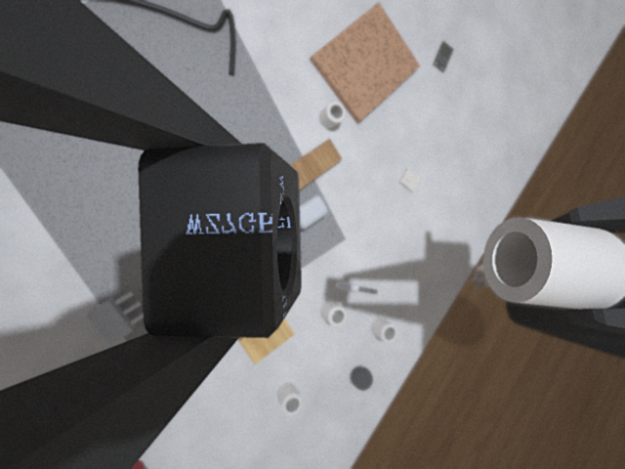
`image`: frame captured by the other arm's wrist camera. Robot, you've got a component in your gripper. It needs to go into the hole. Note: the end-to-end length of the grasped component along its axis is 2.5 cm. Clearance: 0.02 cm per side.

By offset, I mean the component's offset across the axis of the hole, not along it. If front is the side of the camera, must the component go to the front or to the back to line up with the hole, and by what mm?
To the front, 11.8 mm.
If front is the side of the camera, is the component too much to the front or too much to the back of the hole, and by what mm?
Too much to the back, 11.8 mm.
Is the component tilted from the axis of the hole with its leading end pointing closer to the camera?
yes
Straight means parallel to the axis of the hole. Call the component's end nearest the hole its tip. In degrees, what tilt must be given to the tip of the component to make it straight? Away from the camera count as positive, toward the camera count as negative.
+16.7°
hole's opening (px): (288, 245)
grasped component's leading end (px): (513, 259)
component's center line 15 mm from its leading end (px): (558, 264)
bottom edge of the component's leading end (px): (511, 302)
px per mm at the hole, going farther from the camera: 0.7
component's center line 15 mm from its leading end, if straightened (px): (571, 258)
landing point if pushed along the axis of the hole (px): (296, 260)
